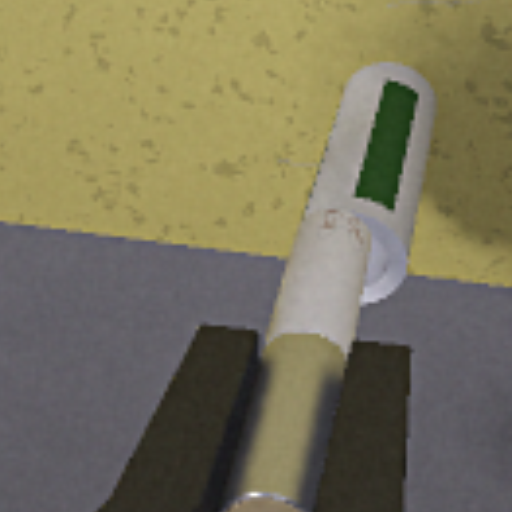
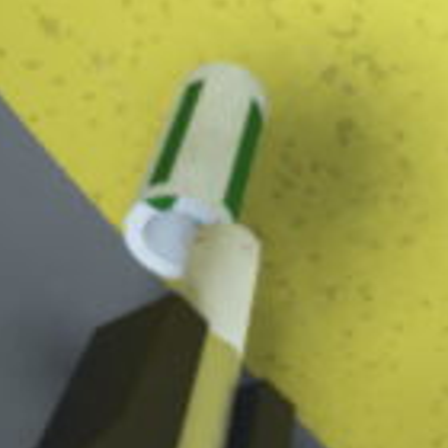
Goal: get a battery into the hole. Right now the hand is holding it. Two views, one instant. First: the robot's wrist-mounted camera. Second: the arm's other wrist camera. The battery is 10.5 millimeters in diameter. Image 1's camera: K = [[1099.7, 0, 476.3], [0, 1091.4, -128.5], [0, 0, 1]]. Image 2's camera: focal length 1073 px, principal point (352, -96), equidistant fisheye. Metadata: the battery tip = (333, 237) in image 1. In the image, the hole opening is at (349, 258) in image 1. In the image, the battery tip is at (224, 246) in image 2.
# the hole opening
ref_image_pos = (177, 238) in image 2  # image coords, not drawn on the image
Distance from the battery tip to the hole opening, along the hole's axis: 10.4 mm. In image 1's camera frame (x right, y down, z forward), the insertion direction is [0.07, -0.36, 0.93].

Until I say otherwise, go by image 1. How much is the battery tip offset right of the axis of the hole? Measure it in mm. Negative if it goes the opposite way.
-3.0
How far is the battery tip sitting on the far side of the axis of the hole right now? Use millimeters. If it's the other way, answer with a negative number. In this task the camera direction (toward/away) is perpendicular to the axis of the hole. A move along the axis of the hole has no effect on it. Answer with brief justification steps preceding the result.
Image 1: tip at (333, 237), hole at (349, 258)
Image 2: tip at (224, 246), hole at (177, 238)
Let g be the gap along the axis, d the offset away from image 1's camera, and s the offset to the right in image 1
s ≈ -3.0 mm
In image 1 it looks -2.1 mm out along the axis: 0.67 g + 0.74 d + 0.01 s = -2.1
In image 2 it looks 6.9 mm across the axis (right is positive): -0.73 d + 0.68 s = 6.9
Solving: g = 10.4 mm, d = -12.2 mm
Answer: -12.2
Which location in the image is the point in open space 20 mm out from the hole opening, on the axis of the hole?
(323, 362)
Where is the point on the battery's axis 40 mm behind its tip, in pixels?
(273, 498)
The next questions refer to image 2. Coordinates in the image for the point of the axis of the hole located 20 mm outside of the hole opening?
(150, 323)
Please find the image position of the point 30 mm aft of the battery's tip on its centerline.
(191, 399)
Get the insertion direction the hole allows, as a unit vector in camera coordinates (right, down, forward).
[0.07, -0.36, 0.93]
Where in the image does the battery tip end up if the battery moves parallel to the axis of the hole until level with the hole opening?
(235, 204)
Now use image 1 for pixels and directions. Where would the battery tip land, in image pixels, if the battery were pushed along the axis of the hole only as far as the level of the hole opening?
(347, 190)
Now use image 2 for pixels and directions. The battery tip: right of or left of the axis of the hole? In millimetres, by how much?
Right, 7.2 mm
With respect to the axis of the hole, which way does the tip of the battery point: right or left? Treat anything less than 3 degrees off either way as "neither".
neither
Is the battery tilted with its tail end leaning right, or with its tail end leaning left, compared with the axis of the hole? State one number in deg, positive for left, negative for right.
-2
